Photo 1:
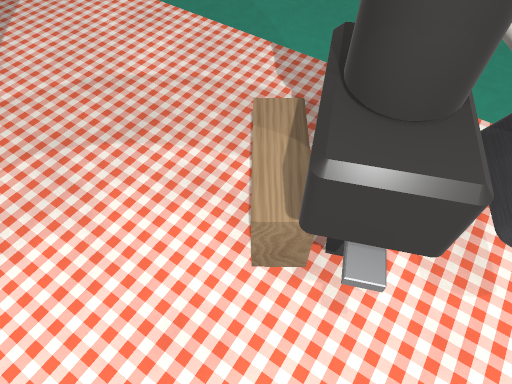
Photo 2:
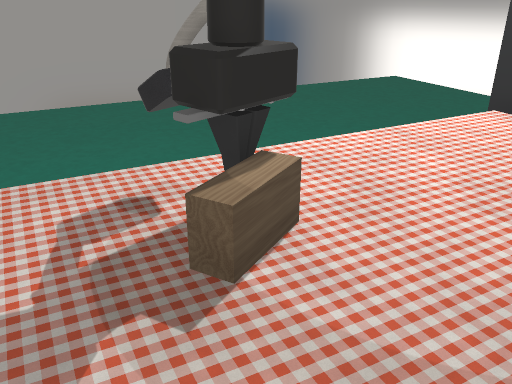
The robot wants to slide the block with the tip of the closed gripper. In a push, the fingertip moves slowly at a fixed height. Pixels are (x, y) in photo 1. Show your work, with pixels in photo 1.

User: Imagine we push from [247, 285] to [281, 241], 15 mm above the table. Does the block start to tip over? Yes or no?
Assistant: Center of mass: [278, 179]
The push is 15 mm up, and the edge of the base is 45 mm past the center of mass.
Tipping takes table friction over about 3.0, and most tables have less.
Answer: No
